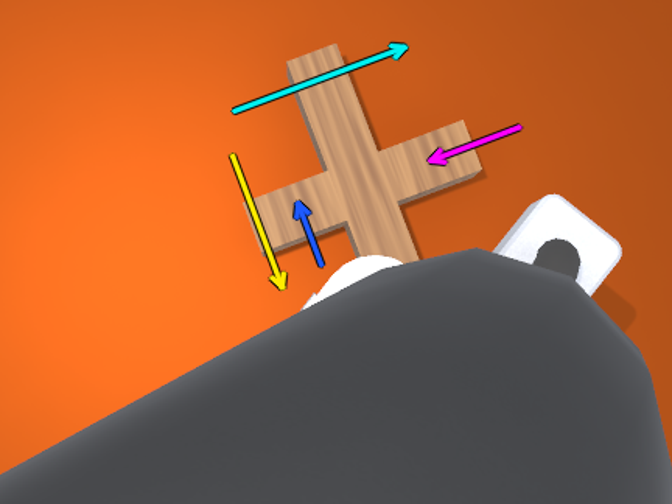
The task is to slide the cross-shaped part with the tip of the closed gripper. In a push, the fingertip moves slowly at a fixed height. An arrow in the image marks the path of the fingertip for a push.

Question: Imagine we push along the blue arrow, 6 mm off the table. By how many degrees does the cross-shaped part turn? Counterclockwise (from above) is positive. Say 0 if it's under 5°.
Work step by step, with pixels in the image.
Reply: The push goes from [321, 265] to [298, 203].
In the image, it goes mostly up.
The center of mass is at [360, 189].
The push's line passes left of the center of mass.
Pushing up, left of the center of mass, turns it clockwise.
Answer: -20
